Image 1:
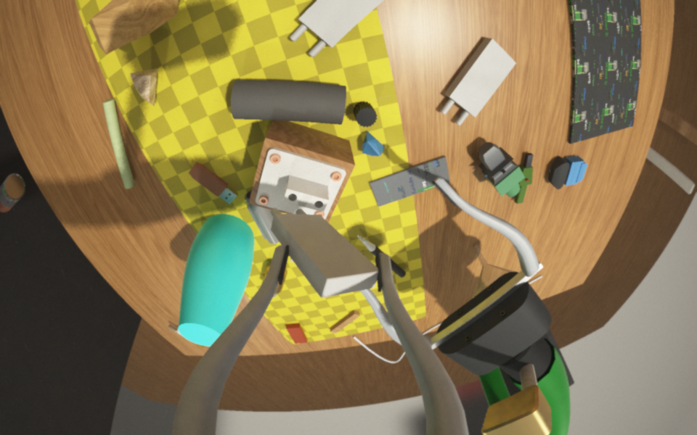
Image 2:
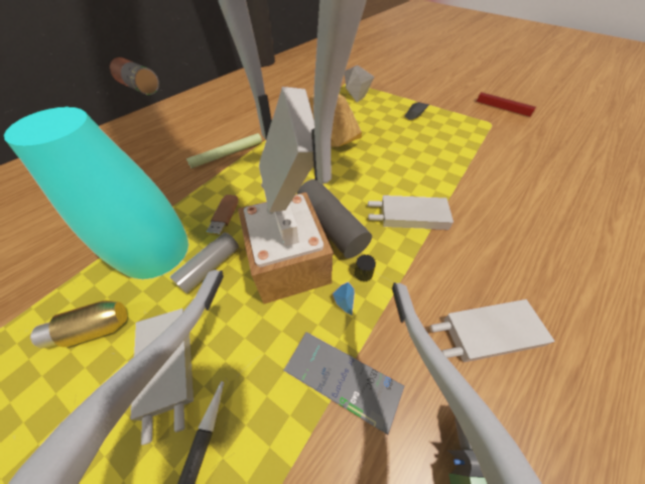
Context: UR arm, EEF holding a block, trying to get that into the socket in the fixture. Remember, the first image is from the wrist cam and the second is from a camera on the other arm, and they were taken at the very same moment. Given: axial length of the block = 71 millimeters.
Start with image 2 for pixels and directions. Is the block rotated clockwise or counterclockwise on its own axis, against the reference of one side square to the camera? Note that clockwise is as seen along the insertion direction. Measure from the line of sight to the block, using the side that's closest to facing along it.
Counterclockwise
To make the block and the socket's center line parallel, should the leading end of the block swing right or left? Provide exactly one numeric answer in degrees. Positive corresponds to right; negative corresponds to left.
17
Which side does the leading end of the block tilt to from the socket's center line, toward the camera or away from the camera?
Away
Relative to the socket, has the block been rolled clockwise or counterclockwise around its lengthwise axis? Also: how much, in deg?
0°
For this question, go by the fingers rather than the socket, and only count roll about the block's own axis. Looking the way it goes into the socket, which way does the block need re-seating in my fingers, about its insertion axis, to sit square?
Counterclockwise
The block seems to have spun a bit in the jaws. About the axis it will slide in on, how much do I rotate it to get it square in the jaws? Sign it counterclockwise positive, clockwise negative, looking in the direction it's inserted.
14°
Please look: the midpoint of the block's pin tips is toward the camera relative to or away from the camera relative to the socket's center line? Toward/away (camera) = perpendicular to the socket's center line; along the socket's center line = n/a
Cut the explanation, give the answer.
Away
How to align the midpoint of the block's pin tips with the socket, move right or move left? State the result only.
Right
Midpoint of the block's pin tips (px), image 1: (286, 211)
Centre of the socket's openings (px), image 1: (305, 200)
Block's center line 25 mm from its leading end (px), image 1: (304, 231)
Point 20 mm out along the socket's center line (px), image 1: (304, 221)
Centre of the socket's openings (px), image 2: (283, 212)
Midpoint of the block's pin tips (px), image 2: (267, 198)
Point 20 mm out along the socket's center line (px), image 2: (279, 187)
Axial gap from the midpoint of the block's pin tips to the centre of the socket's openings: 5.6 mm
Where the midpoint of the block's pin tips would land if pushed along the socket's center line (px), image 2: (269, 204)
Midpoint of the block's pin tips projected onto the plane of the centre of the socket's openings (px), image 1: (287, 205)
